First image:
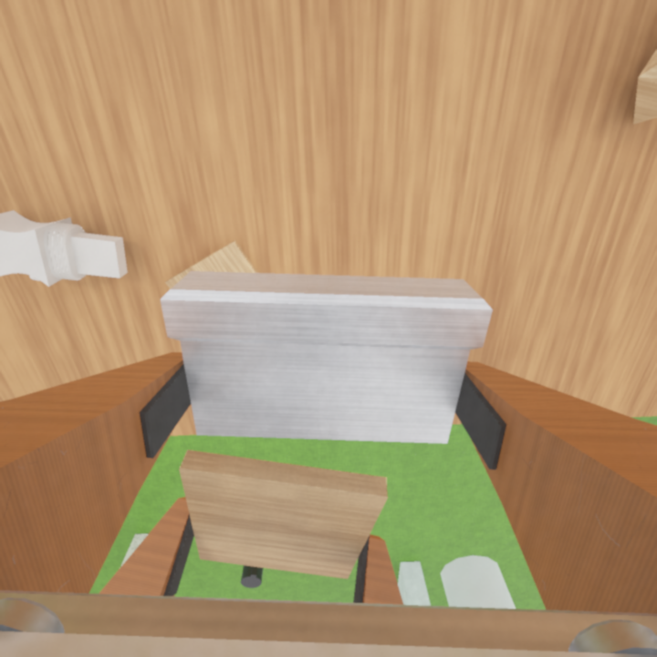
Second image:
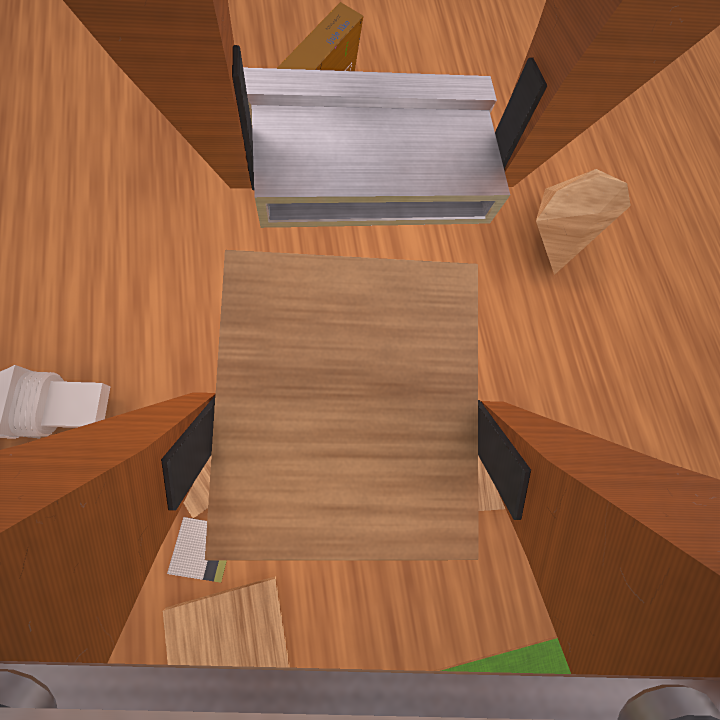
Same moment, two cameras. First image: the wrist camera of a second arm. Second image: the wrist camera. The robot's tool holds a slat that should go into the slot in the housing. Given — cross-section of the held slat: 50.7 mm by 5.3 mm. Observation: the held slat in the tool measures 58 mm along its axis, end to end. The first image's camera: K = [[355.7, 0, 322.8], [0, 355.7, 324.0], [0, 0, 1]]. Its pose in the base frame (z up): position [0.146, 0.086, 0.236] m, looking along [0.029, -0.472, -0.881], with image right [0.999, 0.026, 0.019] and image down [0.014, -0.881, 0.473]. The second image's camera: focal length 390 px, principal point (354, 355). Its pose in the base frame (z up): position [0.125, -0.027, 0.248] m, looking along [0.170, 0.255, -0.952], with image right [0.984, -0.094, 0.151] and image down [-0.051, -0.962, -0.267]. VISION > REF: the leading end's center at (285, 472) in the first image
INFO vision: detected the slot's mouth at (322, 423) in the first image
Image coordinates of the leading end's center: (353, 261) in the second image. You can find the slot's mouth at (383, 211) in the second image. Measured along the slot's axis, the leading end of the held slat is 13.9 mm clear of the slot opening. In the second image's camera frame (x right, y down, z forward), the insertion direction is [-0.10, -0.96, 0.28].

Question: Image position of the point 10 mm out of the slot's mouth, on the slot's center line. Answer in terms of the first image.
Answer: (321, 454)
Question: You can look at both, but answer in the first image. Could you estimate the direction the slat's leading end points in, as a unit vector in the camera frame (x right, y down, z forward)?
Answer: [0.13, -0.78, -0.61]
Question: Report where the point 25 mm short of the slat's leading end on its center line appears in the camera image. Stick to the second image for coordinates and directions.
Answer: (349, 382)
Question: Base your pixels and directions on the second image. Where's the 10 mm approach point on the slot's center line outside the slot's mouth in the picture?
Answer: (389, 250)
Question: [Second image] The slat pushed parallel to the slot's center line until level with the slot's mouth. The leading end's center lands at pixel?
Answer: (347, 204)
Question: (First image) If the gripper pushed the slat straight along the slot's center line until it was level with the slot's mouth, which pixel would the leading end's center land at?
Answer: (284, 430)
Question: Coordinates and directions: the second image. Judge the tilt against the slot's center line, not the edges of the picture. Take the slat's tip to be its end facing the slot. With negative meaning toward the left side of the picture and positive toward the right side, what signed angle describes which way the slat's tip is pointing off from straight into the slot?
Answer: +8°
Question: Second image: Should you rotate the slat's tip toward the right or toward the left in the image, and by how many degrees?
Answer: Toward the left, 8°
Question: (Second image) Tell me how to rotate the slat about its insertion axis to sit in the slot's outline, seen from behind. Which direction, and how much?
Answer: Clockwise, 2 degrees
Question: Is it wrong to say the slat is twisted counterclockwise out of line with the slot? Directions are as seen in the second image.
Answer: No
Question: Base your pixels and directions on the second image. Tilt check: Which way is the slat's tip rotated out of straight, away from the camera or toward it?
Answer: The tip is rotated 10° toward the camera.
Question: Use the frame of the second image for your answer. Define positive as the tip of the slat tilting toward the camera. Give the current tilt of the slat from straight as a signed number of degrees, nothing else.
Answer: 10
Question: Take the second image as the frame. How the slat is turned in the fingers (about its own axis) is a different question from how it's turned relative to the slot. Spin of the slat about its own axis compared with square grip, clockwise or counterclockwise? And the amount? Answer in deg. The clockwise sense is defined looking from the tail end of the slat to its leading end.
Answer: 4° clockwise
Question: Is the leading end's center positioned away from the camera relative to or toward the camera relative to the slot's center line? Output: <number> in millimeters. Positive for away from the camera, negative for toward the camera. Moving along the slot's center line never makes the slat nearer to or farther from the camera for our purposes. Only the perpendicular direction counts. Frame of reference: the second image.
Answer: -4.6
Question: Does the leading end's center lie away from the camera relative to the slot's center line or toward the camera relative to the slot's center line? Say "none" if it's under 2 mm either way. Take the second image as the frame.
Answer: toward
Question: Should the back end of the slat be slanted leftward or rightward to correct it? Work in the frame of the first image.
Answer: It should be slanted rightward.
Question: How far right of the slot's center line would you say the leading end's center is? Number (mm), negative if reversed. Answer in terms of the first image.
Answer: -8.8
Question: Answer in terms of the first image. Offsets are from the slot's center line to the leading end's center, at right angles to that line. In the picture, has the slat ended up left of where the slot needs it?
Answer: Yes
